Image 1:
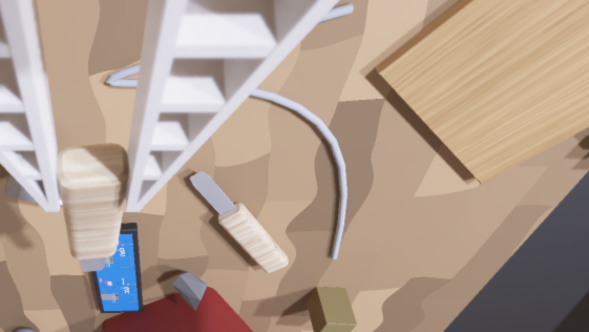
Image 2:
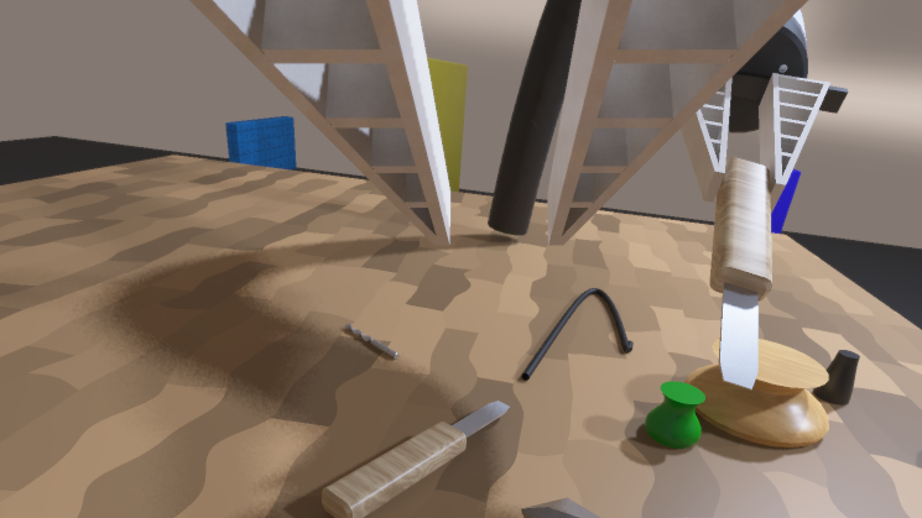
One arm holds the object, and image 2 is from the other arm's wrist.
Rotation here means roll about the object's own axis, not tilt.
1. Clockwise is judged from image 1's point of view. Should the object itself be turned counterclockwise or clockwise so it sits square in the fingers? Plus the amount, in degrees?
Clockwise, 6°
